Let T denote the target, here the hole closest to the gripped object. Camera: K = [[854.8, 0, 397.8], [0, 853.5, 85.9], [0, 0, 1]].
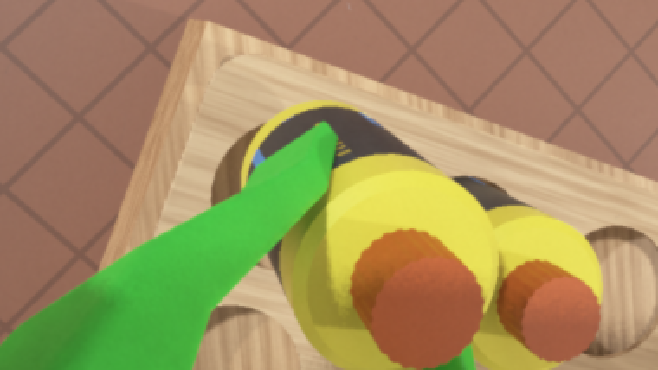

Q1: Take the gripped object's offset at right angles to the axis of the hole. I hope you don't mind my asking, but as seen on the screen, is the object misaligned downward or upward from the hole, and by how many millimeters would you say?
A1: Upward, 7.4 mm
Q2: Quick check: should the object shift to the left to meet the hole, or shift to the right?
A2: It should shift to the left.
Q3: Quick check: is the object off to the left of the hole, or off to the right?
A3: It's off to the right.
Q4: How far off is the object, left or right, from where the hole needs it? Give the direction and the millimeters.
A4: 4.0 mm right
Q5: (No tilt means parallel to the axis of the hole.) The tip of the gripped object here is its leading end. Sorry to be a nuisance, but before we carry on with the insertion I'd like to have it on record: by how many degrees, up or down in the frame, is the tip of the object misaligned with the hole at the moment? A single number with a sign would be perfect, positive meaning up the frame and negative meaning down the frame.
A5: +5°
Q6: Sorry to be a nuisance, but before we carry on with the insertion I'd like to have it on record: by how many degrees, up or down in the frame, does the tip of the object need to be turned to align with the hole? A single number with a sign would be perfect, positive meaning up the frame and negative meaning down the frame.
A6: -5°
